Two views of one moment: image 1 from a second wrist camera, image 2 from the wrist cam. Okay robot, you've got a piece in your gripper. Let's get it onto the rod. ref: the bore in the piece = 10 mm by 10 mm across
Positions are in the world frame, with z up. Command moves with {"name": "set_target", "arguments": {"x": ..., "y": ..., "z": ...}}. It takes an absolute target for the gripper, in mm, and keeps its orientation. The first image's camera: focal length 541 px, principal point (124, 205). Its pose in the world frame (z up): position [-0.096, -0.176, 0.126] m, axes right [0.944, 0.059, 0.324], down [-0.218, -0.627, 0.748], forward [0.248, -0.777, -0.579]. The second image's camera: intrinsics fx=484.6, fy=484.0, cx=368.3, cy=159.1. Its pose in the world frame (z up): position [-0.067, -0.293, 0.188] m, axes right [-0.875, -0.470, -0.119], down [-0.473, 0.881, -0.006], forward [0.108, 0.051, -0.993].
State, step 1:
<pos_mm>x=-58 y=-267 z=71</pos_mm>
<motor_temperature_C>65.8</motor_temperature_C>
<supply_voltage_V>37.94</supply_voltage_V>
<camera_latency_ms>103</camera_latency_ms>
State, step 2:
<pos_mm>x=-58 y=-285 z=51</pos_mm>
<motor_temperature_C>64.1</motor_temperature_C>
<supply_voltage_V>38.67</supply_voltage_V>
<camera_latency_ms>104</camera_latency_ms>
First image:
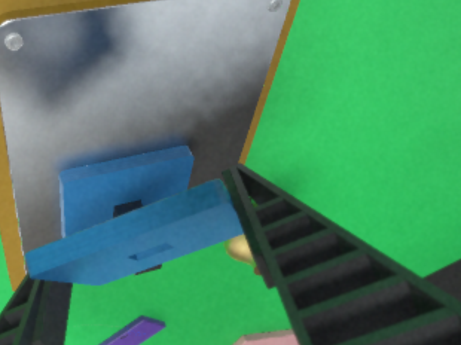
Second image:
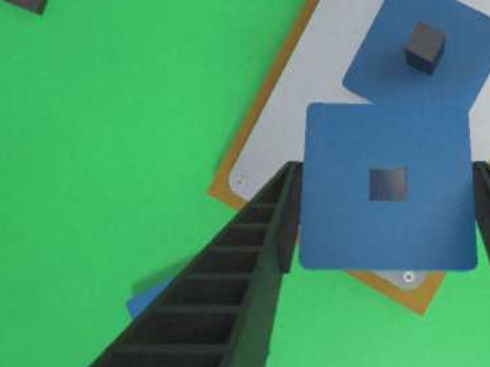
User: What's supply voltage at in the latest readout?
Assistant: 38.67 V
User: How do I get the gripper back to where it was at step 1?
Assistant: {"name": "set_target", "arguments": {"x": -58, "y": -267, "z": 71}}
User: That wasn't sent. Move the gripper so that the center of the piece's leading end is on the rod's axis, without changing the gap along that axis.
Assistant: {"name": "set_target", "arguments": {"x": -46, "y": -328, "z": 51}}
